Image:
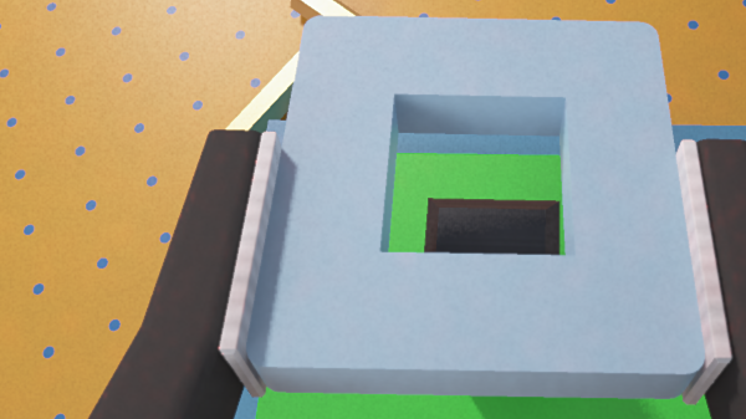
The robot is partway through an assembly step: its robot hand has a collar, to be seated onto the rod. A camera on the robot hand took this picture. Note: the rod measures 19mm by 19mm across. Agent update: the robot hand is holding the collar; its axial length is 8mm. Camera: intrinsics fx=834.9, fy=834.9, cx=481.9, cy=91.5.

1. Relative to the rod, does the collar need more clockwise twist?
Yes.
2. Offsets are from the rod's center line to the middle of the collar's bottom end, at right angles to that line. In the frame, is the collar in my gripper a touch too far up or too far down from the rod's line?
up
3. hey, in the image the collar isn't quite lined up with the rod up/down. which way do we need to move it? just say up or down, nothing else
down
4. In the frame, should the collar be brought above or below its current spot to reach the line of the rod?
Below
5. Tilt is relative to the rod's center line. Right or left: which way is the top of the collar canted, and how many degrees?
Right, 6 degrees
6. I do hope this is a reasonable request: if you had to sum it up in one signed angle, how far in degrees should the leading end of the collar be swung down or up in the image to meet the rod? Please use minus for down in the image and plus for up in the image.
+11°
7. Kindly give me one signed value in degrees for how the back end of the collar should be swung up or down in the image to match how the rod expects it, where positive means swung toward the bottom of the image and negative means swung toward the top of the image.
+11°
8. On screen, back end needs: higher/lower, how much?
Lower, 11°
